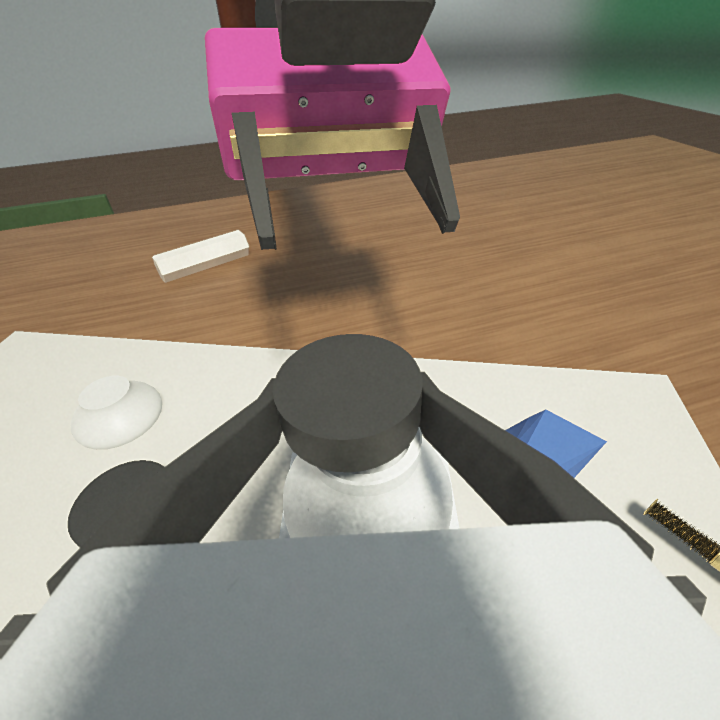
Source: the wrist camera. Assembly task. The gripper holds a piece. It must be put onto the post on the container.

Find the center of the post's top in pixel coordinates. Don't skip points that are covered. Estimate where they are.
(363, 433)
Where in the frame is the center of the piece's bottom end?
(350, 413)
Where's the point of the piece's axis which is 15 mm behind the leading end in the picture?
(348, 387)
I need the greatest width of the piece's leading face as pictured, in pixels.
138 px
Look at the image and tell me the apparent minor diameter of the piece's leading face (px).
105 px
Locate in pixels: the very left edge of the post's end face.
(308, 437)
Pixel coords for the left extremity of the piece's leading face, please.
(282, 418)
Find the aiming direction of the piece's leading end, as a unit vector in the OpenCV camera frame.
[0.05, 0.75, 0.66]
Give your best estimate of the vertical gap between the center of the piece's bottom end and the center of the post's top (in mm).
16.3 mm
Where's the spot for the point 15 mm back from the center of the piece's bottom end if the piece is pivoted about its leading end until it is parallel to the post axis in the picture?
(348, 387)
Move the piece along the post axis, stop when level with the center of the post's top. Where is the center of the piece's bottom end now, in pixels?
(352, 438)
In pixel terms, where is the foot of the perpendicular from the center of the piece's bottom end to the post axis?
(362, 408)
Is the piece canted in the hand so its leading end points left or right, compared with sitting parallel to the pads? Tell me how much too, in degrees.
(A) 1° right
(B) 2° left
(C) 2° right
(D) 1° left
C
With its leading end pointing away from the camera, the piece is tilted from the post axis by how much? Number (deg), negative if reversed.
0
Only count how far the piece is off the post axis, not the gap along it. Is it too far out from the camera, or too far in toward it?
Too far in toward the camera, 2.3 mm.
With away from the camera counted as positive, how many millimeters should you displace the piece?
2.3 mm
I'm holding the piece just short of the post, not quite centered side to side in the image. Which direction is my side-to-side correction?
Rightward.
